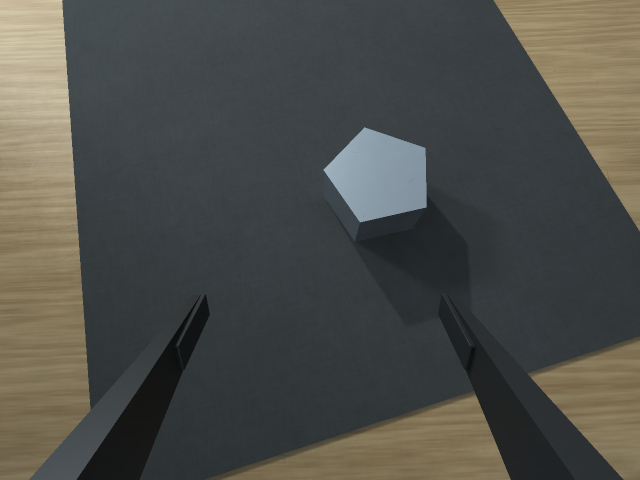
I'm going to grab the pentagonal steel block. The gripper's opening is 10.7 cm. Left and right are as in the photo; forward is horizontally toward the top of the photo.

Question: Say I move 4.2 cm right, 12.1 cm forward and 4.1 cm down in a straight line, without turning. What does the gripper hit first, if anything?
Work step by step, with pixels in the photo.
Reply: Path of the gripper's tip: (323, 303) to (384, 135)
Height above the table: 7.4 cm to 3.3 cm
Nothing is in the way.
Answer: Nothing
